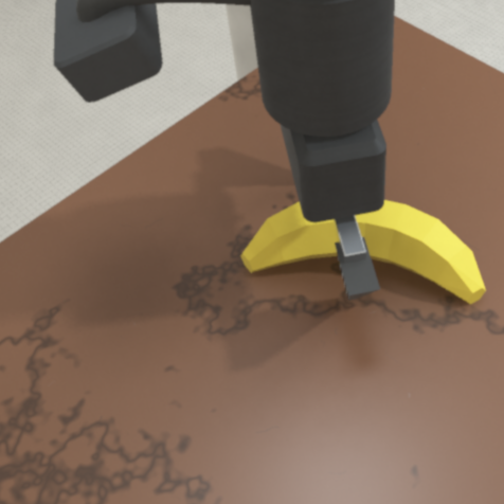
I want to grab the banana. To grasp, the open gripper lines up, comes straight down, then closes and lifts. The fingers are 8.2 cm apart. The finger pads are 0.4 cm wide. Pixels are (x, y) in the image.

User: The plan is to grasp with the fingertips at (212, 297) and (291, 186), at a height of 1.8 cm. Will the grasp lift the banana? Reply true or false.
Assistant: false
